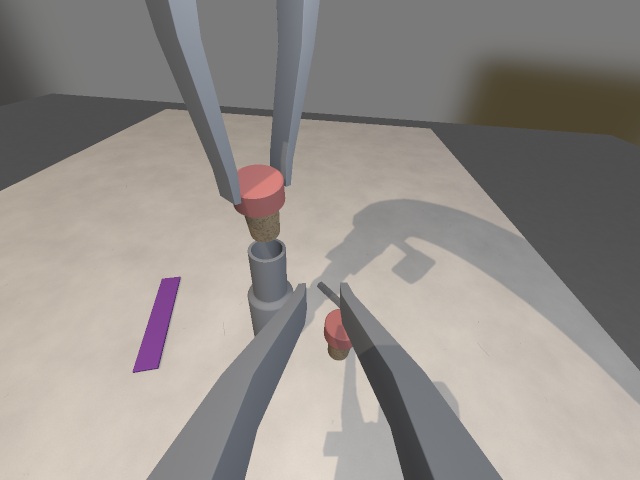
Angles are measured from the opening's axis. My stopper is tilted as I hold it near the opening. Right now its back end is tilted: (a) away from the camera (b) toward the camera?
b
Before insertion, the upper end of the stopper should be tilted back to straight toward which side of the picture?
Right
